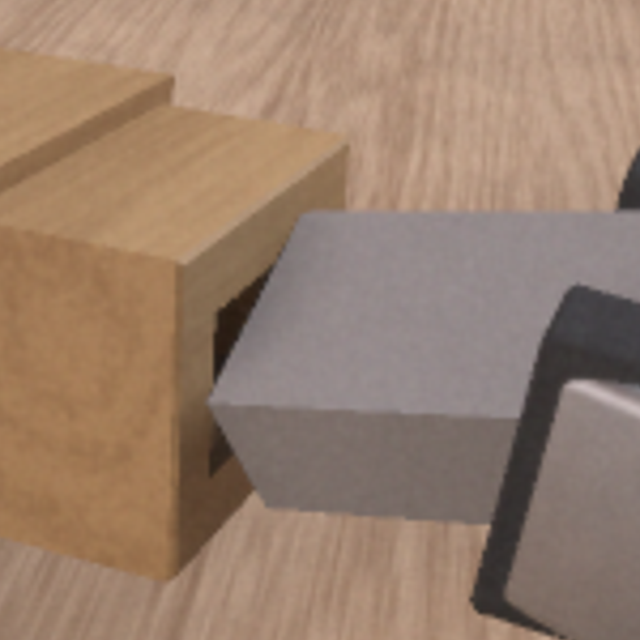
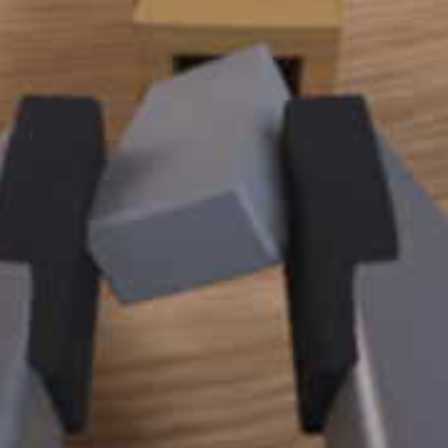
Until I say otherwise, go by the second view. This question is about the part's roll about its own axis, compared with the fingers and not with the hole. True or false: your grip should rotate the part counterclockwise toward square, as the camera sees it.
False
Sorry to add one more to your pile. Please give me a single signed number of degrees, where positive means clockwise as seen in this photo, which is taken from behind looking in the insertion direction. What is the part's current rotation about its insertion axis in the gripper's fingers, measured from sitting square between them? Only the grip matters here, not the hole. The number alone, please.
-25
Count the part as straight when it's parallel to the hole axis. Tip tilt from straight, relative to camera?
13° away from the camera.
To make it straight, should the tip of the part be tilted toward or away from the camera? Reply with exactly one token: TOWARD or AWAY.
TOWARD
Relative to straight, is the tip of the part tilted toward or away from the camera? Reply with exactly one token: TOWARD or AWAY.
AWAY
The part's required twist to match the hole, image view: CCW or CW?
CW
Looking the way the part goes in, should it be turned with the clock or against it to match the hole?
With it
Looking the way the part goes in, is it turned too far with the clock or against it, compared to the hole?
Against it
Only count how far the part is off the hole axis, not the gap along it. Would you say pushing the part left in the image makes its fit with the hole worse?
Yes
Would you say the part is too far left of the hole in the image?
Yes
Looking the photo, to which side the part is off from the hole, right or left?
Left
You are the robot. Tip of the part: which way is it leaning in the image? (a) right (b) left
a
